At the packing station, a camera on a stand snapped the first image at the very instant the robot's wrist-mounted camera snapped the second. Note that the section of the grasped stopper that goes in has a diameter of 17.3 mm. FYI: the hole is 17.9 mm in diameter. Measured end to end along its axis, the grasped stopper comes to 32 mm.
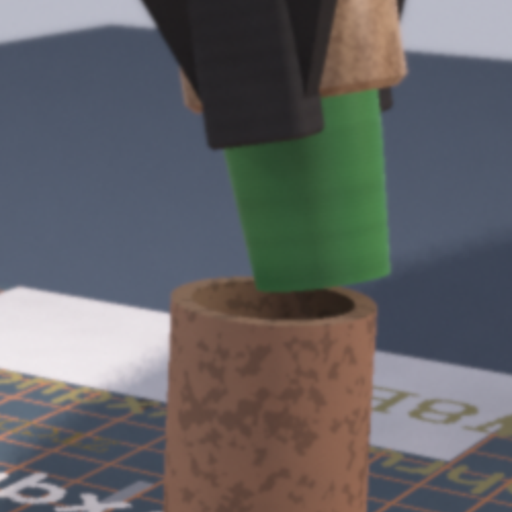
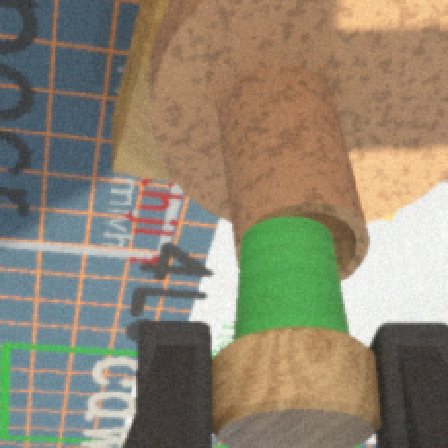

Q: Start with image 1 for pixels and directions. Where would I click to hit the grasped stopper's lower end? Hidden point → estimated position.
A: (322, 280)
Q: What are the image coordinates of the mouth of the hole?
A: (272, 300)
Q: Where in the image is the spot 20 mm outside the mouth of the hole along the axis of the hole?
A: (280, 121)
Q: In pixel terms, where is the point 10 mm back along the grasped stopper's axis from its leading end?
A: (309, 191)
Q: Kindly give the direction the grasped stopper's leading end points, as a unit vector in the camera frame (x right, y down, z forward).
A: [0.15, 0.99, 0.01]
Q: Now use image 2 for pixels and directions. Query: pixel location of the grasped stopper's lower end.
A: (286, 242)
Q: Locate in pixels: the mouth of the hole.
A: (302, 252)
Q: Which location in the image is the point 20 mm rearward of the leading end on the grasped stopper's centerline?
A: (291, 356)
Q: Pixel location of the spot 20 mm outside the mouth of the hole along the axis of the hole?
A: (321, 348)
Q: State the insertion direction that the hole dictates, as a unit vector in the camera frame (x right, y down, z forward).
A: [-0.07, -0.81, 0.58]
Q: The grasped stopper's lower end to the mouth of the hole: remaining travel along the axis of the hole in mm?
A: 2.0 mm
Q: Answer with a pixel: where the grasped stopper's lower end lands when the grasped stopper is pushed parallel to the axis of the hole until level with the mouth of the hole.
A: (284, 233)
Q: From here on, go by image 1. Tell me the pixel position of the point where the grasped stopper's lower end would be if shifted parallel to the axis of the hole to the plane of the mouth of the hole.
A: (321, 298)
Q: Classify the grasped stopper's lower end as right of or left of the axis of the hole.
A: Right
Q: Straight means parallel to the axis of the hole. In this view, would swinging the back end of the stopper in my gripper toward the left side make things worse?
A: Yes
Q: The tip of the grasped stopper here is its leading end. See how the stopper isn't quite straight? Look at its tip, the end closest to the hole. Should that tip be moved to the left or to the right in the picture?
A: Left
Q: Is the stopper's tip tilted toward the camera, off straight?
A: Yes.
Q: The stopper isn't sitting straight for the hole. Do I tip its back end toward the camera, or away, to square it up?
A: Toward
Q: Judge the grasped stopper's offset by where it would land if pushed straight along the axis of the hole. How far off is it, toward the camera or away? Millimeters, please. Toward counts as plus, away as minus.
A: -2.3 mm
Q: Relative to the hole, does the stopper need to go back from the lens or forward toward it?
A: Forward toward the lens, 2.3 mm.
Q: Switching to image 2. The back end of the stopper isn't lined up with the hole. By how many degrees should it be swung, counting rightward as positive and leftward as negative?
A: +6°
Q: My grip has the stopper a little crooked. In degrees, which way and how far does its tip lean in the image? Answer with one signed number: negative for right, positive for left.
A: -6°
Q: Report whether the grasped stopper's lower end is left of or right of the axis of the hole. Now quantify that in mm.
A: 2.3 mm left
